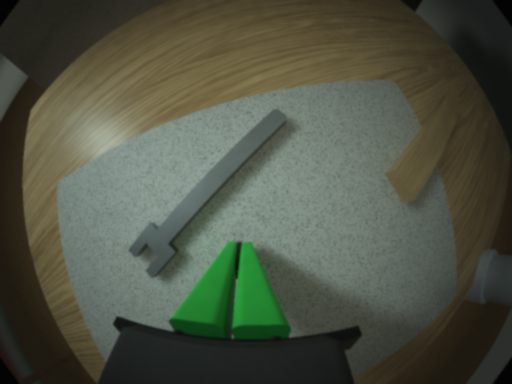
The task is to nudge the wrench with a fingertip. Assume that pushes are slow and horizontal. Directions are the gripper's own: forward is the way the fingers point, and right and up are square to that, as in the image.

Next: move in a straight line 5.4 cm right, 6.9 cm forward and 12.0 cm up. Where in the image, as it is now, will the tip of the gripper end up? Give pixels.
(302, 86)

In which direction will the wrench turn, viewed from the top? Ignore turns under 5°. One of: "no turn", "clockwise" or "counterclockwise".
no turn

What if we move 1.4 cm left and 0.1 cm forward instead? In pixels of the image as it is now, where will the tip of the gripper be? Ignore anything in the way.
(220, 247)

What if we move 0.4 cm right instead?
(246, 249)

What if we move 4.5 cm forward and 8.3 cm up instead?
(241, 122)
